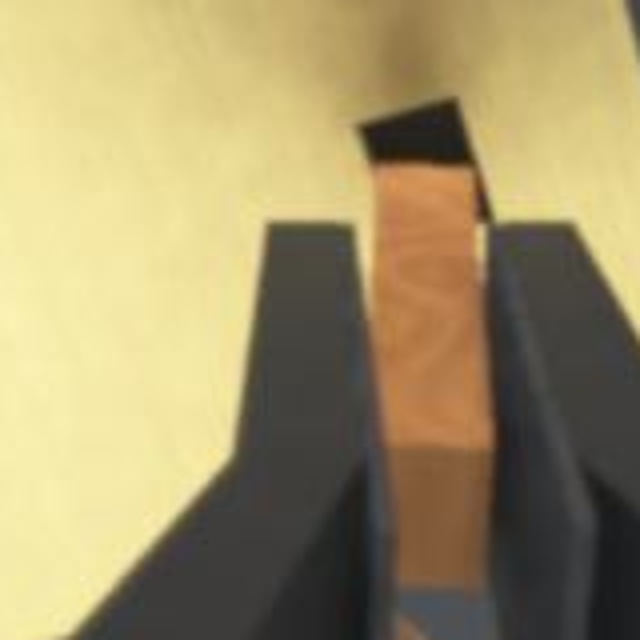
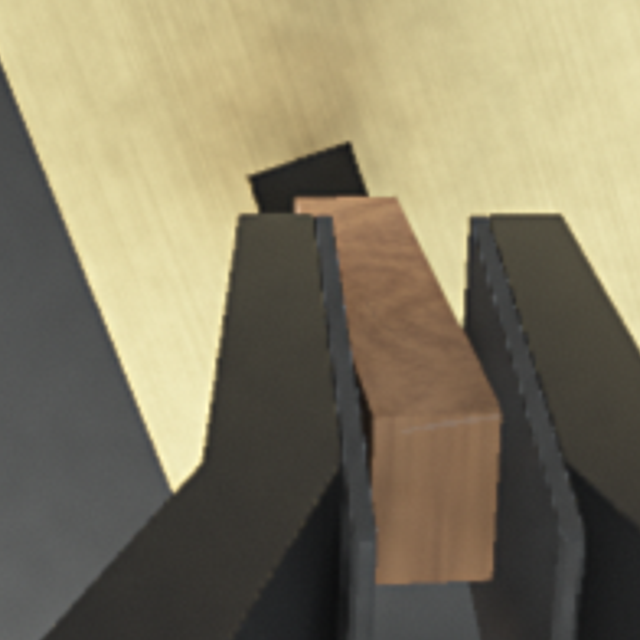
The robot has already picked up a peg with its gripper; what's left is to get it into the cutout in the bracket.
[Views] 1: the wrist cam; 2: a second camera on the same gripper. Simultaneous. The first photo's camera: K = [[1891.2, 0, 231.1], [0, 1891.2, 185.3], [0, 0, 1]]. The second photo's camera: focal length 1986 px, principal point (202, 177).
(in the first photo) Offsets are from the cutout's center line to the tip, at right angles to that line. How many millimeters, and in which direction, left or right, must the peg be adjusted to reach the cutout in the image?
0.7 mm, right

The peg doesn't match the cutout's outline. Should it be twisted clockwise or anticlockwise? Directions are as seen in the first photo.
anticlockwise

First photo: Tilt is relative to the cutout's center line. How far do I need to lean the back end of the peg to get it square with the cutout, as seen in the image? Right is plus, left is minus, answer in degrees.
2°

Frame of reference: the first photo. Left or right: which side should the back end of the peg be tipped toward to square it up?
Right

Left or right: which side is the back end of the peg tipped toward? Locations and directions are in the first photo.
Left
